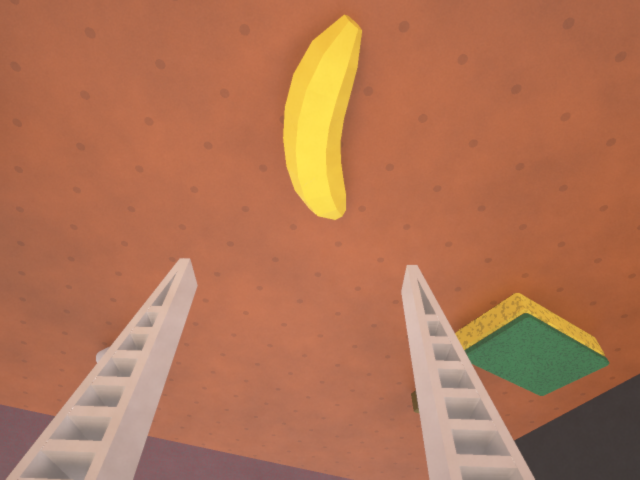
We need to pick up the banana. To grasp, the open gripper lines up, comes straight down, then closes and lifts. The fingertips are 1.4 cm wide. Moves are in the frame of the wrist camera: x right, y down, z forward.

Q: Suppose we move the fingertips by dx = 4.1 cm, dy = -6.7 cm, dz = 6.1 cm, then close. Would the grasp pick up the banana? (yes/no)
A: no

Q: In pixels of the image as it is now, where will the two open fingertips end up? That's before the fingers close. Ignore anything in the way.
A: (308, 134) and (458, 137)

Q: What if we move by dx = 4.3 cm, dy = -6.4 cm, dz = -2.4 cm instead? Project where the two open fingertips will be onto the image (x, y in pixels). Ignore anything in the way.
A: (307, 75) and (559, 80)

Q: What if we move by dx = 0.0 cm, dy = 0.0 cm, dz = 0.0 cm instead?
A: (193, 271) and (404, 277)

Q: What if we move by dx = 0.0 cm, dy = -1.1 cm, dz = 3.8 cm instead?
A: (219, 241) and (387, 246)

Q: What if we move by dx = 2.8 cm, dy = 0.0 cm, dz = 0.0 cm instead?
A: (270, 272) and (480, 278)

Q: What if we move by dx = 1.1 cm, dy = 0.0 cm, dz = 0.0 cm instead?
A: (224, 272) and (434, 278)

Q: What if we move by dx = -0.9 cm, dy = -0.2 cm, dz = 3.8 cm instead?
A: (199, 260) and (366, 265)

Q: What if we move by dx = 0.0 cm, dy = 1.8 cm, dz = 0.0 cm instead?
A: (193, 319) and (404, 326)

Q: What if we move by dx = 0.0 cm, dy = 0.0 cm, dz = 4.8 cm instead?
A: (224, 264) and (383, 269)
